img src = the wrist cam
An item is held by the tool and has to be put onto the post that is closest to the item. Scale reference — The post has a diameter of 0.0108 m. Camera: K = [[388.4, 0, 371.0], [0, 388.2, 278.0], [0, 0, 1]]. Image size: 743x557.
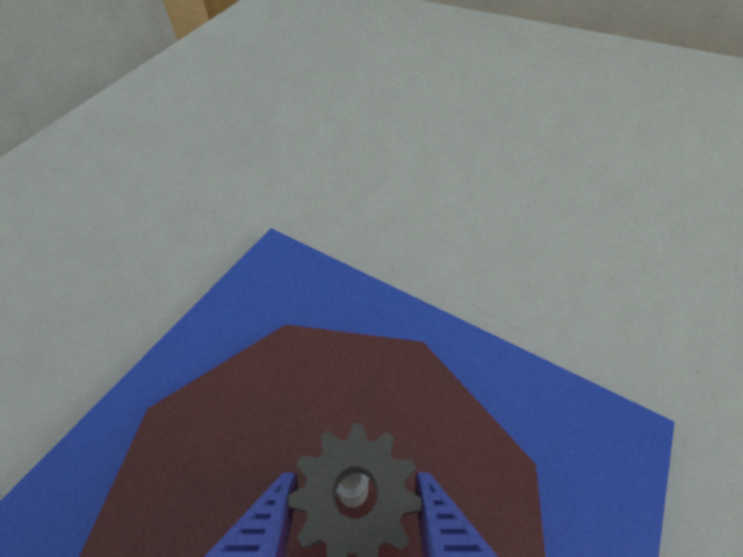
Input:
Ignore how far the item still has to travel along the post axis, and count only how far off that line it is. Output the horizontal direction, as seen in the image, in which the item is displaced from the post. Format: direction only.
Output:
right

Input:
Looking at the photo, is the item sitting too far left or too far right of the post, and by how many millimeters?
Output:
Too far right, 2.0 mm

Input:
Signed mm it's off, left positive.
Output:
-2.0 mm

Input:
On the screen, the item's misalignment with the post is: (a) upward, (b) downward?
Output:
(b) downward
